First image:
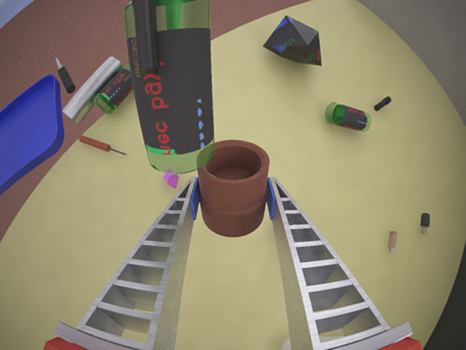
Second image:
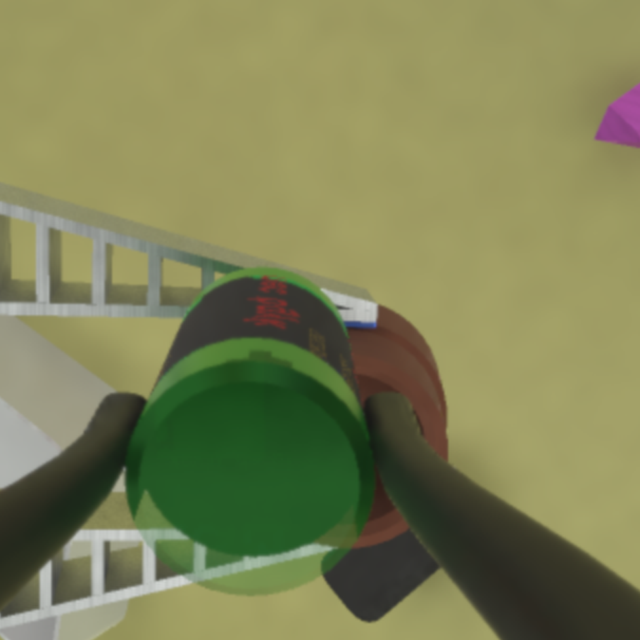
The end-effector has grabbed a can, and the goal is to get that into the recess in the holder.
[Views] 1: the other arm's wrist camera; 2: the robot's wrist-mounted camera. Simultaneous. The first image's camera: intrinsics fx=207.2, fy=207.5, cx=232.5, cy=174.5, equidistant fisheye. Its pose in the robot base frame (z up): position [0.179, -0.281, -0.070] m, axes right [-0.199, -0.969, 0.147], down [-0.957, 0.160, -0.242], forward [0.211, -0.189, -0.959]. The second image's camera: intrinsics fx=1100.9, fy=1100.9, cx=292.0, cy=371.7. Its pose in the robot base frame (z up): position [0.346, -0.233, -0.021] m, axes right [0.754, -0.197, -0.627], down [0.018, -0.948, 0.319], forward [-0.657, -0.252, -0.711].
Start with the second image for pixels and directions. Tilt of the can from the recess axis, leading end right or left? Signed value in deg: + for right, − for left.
-3
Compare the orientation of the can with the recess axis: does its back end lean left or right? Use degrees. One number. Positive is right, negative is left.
3
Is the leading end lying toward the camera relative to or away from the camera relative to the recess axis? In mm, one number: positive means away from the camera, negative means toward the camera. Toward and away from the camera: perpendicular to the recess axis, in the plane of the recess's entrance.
-22
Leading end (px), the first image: (182, 156)
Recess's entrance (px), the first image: (233, 158)
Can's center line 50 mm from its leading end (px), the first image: (168, 43)
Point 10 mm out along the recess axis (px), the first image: (233, 142)
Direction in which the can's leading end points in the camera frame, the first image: [0.00, 0.80, 0.60]
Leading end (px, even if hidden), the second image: (263, 349)
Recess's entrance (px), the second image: (345, 453)
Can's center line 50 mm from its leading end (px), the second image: (254, 440)
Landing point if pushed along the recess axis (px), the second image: (268, 333)
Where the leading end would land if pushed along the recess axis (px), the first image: (186, 177)
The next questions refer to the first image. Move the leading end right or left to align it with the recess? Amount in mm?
Right, 25 mm
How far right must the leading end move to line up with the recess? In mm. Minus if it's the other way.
25
